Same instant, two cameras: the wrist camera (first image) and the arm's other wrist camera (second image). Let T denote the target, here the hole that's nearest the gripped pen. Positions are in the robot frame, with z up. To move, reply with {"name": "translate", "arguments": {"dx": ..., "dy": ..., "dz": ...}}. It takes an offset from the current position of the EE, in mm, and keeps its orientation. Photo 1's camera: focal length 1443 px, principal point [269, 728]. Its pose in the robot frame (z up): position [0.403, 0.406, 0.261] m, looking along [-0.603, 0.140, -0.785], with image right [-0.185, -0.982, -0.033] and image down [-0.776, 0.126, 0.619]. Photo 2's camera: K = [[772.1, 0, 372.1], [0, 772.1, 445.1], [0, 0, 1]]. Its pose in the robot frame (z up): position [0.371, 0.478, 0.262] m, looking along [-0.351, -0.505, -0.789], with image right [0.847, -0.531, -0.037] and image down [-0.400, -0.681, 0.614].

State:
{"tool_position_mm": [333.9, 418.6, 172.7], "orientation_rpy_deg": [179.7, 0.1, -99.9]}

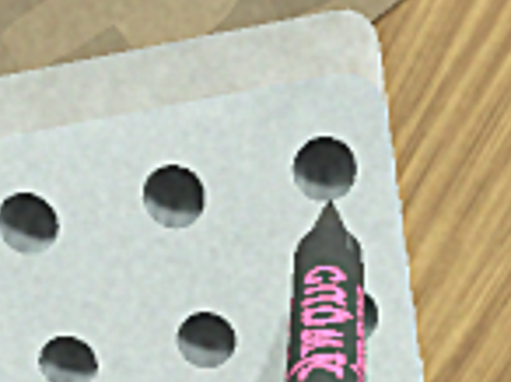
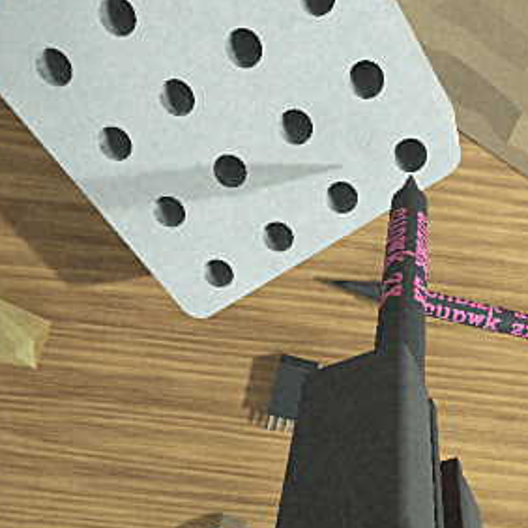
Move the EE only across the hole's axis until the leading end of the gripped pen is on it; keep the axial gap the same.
{"name": "translate", "arguments": {"dx": 0.2, "dy": 0.7, "dz": 0.0}}

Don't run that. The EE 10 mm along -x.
{"name": "translate", "arguments": {"dx": -10.0, "dy": 0.0, "dz": 0.0}}
